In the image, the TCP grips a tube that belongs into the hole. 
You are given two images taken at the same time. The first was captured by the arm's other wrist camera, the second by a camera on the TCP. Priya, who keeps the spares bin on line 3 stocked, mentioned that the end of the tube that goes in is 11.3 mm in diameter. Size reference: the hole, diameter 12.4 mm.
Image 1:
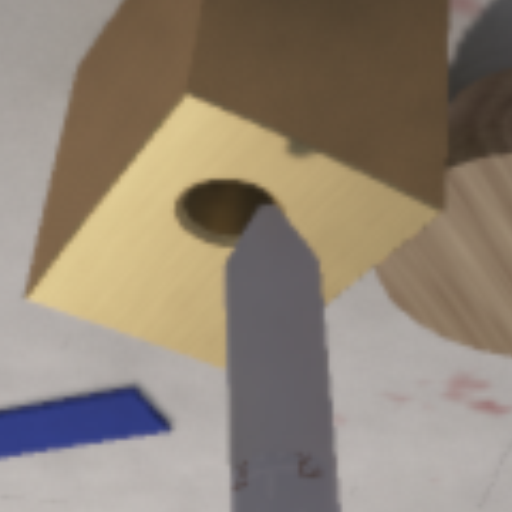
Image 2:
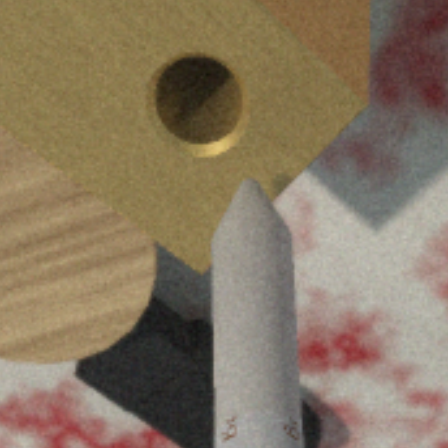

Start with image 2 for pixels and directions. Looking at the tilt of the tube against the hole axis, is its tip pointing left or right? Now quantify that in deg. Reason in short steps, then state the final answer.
Tip at (249, 186)
30 mm back along its center line: (256, 364)
If it were straight, that would be at (235, 340)
The difference has a component of 24.8 px right
At about 7.59 px/mm, that's 24.8 / 7.59 = 3.3 mm
Its tail end leans asin(3.3 / 30) = 6° that way, so its tip points left
Answer: Left, 6 degrees
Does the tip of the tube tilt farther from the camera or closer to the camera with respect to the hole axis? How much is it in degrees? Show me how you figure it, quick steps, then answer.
If it were straight, the tube would be seen about 36° from end-on
It's seen about 44° from end-on
Its tail end leans 44 - 36 = 8° farther from the camera, so its tip points closer to the camera
Answer: Closer, 8 degrees
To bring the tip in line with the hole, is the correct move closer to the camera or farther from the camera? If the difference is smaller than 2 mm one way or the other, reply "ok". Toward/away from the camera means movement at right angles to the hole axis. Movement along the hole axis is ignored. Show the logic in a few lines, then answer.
Image 2: tip at (249, 186), hole at (197, 107)
Image 1: tip at (268, 212), hole at (229, 214)
Let g be the gap along the axis, d the offset away from image 2's camera, and s the offset to the right in image 2
s ≈ 8.6 mm
In image 2 it looks 8.3 mm out along the axis: 0.54 g + 0.84 d - 0.04 s = 8.3
In image 1 it looks -0.9 mm out along the axis: 0.78 g - 0.1 d - 0.62 s = -0.9
Solving: g = 6.5 mm, d = 6.1 mm
Answer: Closer
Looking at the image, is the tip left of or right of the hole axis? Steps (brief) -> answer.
Tip at (249, 186), hole at (197, 107)
Gap along the axis ≈ 6.5 mm
Pushed straight in, it lands at (252, 157)
Its miss has a component of 60.2 px right
Scale that way ≈ 7.03 px/mm
Offset = 60.2 / 7.03 = 8.6 mm
Answer: Right
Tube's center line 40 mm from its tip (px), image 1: (283, 473)
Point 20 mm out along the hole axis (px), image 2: (184, 203)
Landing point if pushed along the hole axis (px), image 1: (273, 173)
